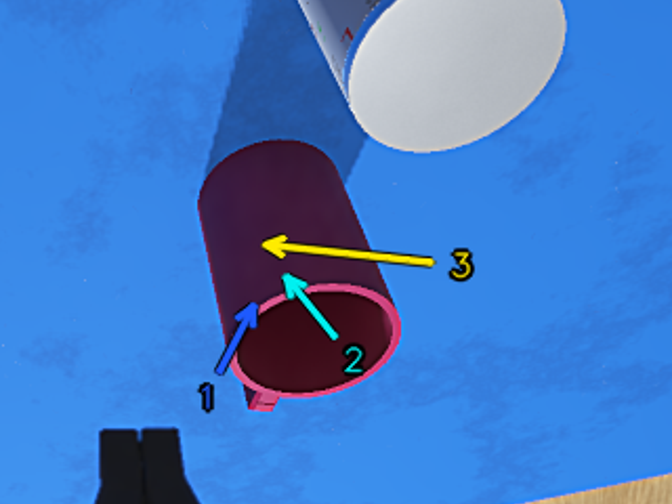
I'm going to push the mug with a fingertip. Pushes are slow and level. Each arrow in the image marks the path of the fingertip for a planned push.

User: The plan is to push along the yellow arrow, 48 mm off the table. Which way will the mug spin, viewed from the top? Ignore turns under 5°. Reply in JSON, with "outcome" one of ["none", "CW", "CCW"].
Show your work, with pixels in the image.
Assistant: The push goes from [430, 262] to [266, 244].
In the image, it goes mostly left.
The center of mass is at [281, 266]. Projected to the push's height, it's at [283, 273].
The push's line passes above the center of mass.
Pushing left, above the center of mass, turns it counterclockwise.
Answer: {"outcome": "CCW"}
